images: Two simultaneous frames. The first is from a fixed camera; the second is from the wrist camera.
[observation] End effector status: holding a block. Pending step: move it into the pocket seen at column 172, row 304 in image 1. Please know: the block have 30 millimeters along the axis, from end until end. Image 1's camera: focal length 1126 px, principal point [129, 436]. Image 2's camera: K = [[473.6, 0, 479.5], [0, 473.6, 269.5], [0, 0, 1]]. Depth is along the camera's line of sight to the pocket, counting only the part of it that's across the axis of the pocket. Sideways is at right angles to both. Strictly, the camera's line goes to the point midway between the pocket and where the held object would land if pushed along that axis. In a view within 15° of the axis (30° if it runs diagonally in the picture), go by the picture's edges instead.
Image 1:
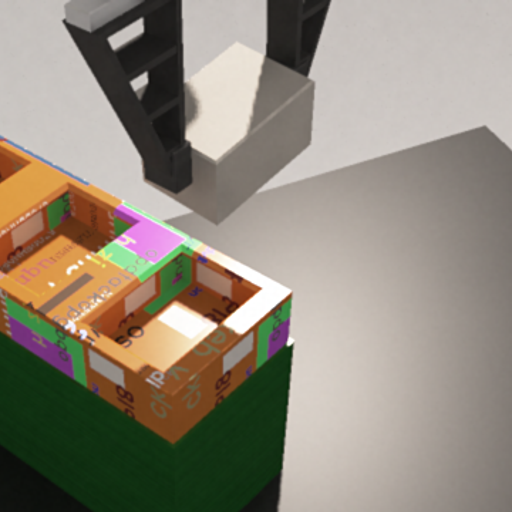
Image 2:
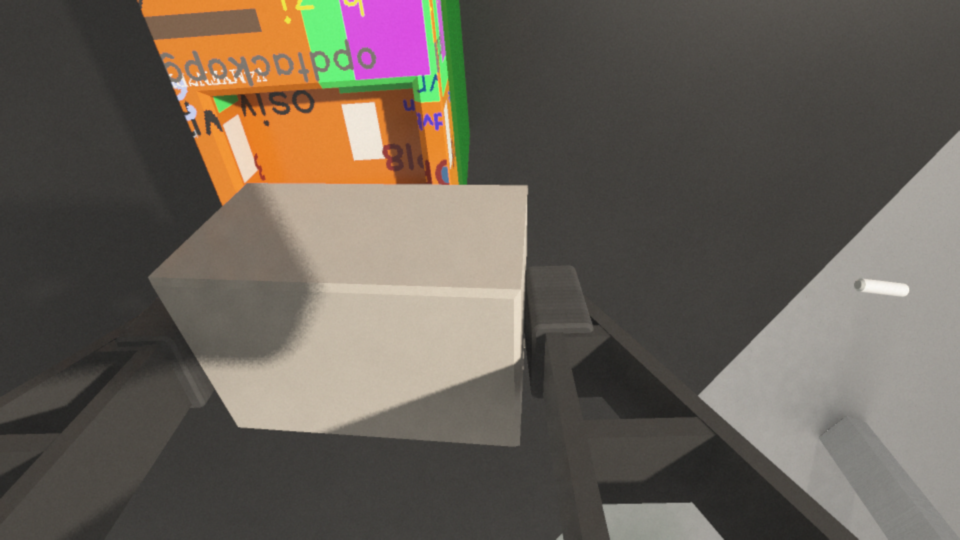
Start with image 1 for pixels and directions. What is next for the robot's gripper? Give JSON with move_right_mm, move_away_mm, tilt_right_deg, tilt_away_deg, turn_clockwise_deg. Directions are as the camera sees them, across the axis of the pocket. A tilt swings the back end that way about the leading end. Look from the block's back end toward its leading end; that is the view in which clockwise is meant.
{"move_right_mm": -20.7, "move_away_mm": -19.6, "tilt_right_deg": 2, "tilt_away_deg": 7, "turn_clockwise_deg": -1}
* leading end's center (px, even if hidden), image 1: [227, 164]
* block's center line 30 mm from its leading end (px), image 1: [226, 98]
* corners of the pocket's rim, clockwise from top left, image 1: [86, 321], [181, 247], [257, 288], [163, 368]
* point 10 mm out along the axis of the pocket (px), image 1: [172, 285]
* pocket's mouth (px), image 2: [326, 160]
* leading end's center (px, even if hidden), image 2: [398, 259]
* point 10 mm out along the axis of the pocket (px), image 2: [316, 173]
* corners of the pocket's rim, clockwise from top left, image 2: [206, 98], [411, 83], [429, 214], [254, 224]
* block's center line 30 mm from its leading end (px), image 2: [351, 374]
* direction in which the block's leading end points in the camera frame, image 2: [0.11, -0.61, 0.78]
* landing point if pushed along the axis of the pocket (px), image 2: [423, 164]
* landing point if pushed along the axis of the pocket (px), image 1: [225, 270]

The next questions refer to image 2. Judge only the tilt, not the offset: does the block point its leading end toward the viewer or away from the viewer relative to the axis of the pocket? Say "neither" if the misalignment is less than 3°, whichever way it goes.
toward

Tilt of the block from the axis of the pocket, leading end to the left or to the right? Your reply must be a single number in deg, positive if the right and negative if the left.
3

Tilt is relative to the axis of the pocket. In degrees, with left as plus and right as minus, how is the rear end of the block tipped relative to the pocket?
+3°
